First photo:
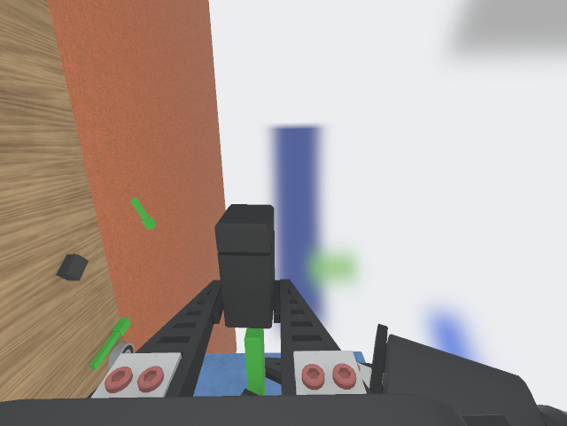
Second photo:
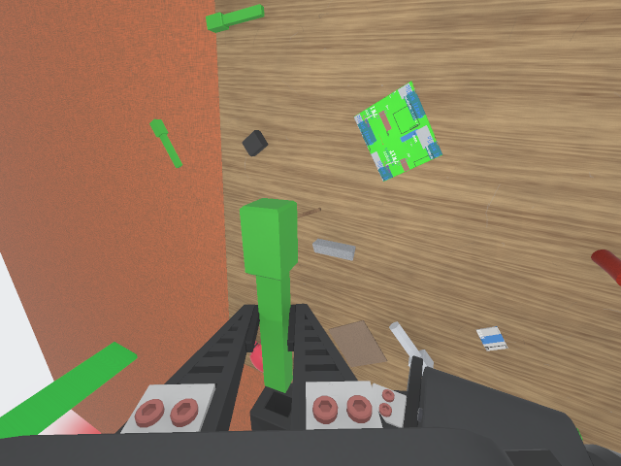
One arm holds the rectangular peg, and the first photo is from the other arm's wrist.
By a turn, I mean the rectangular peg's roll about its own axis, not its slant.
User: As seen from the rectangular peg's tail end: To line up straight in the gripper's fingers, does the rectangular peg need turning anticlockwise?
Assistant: yes

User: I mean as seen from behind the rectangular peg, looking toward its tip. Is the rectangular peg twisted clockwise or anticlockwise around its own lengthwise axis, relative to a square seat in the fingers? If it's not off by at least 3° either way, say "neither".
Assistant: clockwise

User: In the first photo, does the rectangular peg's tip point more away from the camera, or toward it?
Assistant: toward
